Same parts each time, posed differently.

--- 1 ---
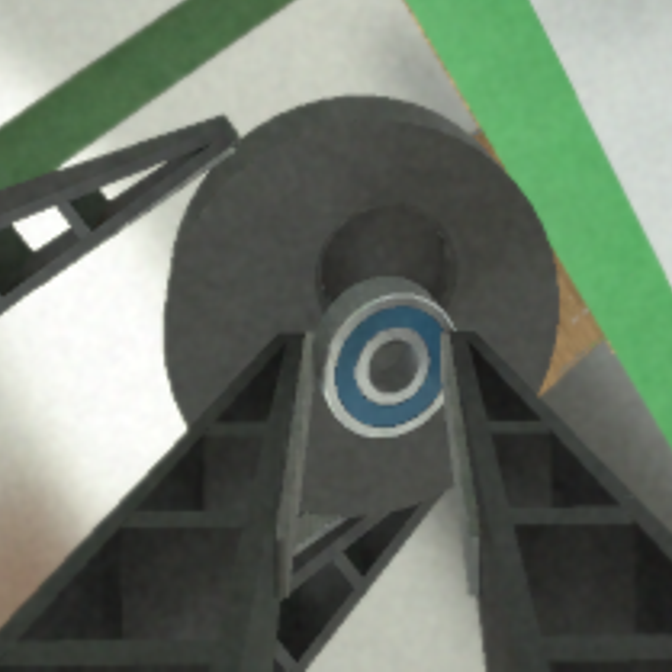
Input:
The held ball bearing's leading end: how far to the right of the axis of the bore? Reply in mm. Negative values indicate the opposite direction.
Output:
-4
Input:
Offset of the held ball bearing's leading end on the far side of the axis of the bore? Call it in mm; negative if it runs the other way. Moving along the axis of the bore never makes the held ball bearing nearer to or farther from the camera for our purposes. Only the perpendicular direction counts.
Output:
4
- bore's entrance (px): (387,273)
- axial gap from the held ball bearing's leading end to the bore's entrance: 11 mm

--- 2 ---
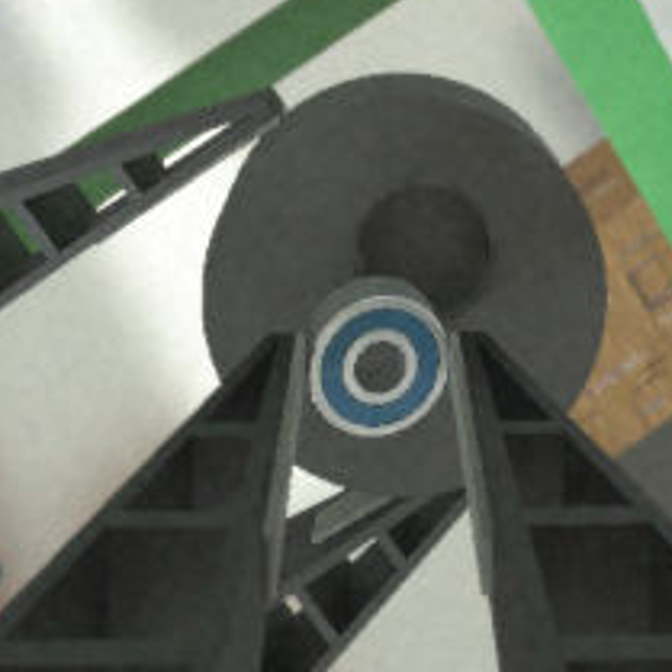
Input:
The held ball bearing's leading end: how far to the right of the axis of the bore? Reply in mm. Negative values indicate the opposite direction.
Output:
-8
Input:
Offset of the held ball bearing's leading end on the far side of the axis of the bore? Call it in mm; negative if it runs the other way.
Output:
9
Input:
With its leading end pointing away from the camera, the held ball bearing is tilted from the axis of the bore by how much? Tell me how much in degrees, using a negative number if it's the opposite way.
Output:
-2
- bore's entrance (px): (424,253)
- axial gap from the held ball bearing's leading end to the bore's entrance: 9 mm

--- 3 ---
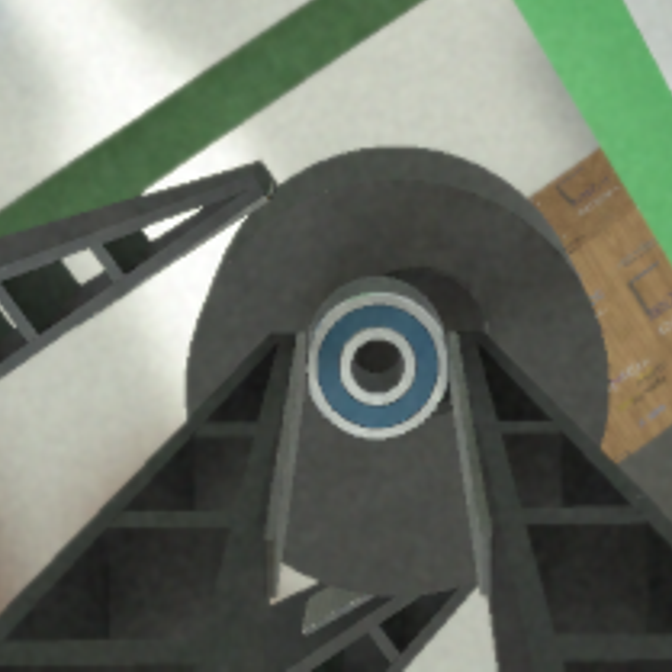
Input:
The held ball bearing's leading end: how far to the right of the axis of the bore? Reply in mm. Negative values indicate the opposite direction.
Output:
-6
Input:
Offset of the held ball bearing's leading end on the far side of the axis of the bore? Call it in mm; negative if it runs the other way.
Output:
-1
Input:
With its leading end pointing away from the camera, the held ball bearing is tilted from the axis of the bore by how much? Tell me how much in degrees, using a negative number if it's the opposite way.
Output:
4
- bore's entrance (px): (418,342)
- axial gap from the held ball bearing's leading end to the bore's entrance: 3 mm

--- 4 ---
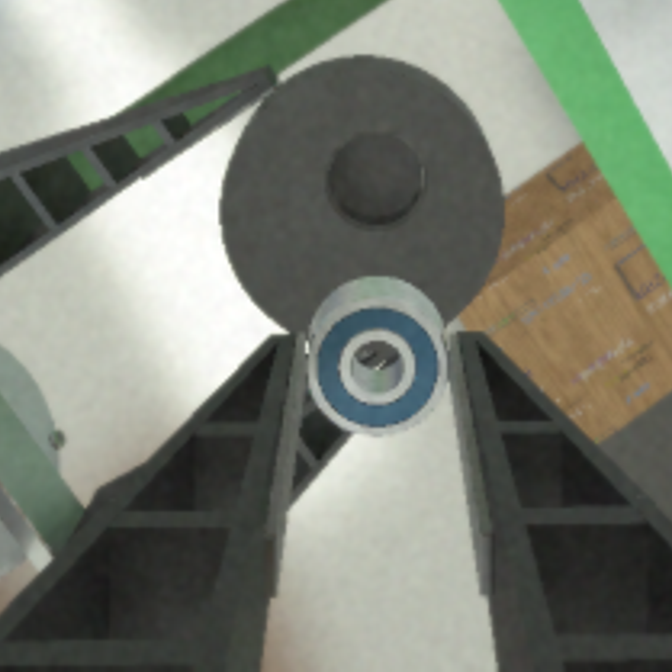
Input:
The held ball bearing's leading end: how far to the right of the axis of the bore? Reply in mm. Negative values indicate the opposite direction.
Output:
0
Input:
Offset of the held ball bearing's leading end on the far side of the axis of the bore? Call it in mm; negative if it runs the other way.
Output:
0
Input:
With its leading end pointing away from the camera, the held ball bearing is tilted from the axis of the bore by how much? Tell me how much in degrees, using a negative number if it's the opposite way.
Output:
0
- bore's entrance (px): (376,180)
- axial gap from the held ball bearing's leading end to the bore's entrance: 68 mm
